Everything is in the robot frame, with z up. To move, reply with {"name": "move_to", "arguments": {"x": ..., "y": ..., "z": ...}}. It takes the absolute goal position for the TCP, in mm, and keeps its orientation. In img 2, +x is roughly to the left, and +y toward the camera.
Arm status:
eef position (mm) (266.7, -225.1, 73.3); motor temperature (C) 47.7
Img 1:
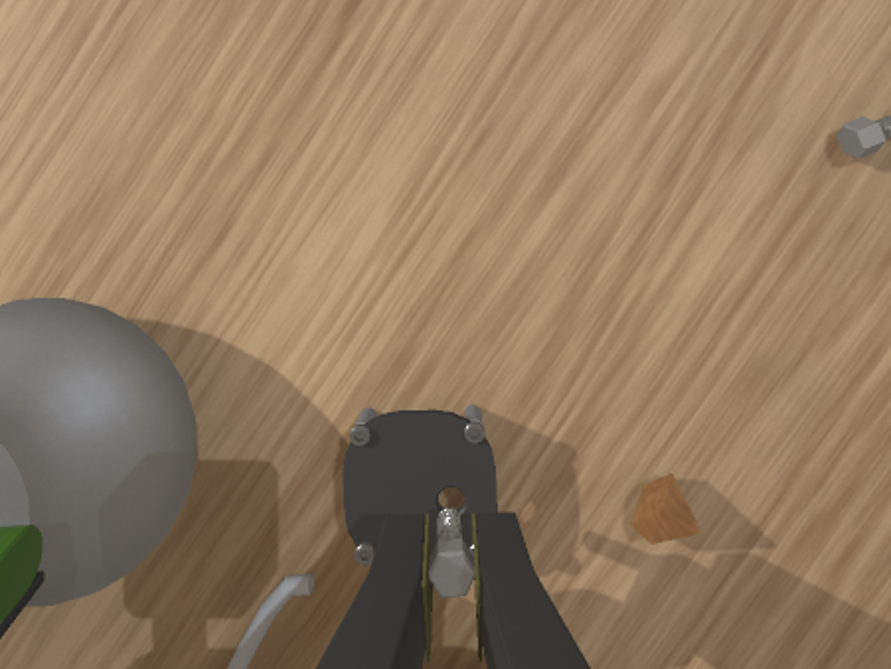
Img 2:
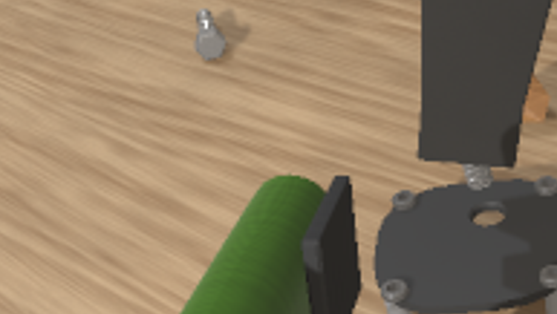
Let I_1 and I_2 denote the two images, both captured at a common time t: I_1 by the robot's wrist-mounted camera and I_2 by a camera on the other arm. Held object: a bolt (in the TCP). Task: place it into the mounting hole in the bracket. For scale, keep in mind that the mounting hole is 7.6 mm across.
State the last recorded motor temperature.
47.7 C
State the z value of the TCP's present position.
73.3 mm
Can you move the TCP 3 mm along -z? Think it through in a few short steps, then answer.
Now at (266.7, -225.1, 73.3)
Move by (0.0, 0.0, -3.0)
x: 266.7 + 0.0 = 266.7
y: -225.1 + 0.0 = -225.1
z: 73.3 - 3.0 = 70.3
=> {"name": "move_to", "arguments": {"x": 266.7, "y": -225.1, "z": 70.3}}
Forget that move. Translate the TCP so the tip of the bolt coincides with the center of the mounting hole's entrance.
{"name": "move_to", "arguments": {"x": 266.4, "y": -225.7, "z": 63.9}}
